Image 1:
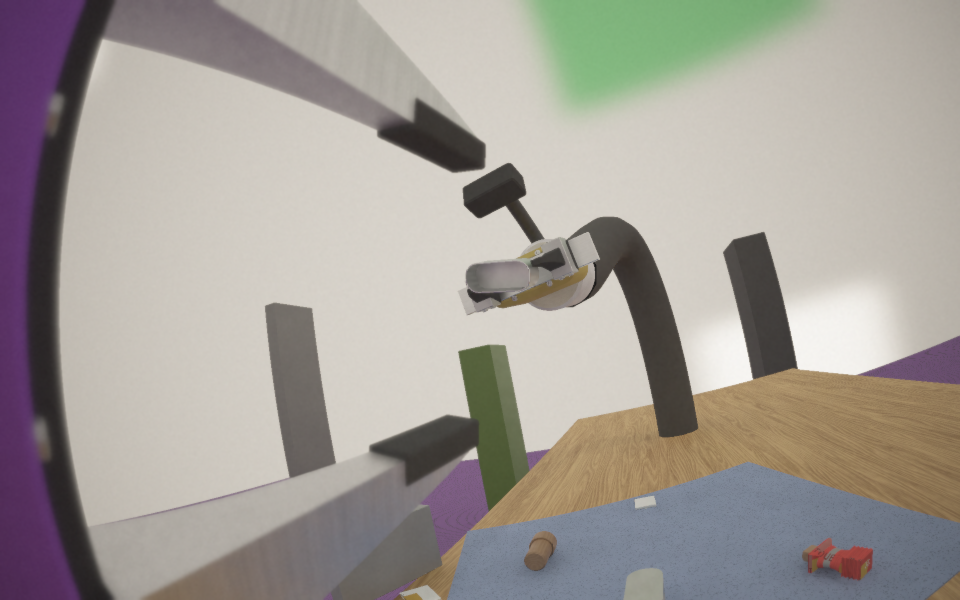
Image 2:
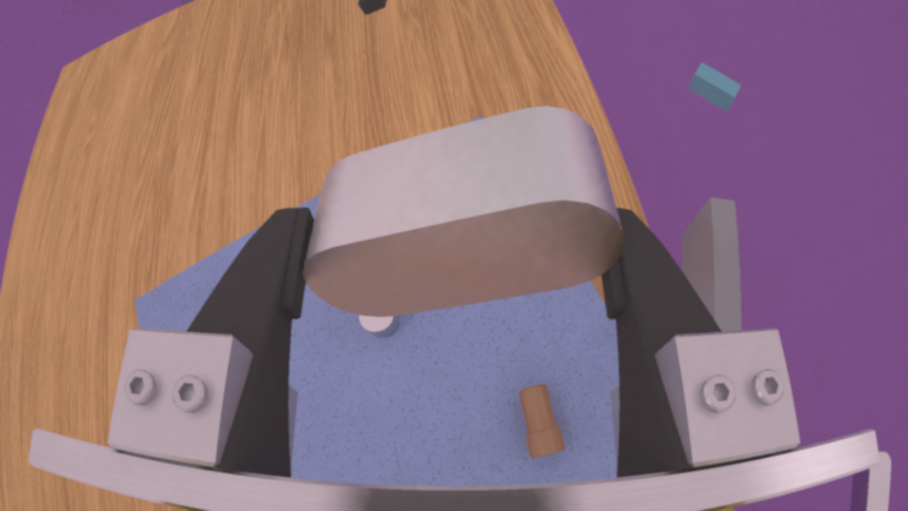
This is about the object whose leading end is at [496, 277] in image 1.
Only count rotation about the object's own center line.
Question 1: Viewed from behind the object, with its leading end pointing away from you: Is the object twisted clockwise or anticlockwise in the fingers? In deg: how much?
anticlockwise, 19.5°

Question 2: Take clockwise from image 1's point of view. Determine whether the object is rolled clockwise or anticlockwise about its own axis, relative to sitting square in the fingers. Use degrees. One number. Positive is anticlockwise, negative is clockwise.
-19.5

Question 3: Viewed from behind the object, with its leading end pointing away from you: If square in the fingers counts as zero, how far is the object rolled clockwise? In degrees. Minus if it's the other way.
-19.5
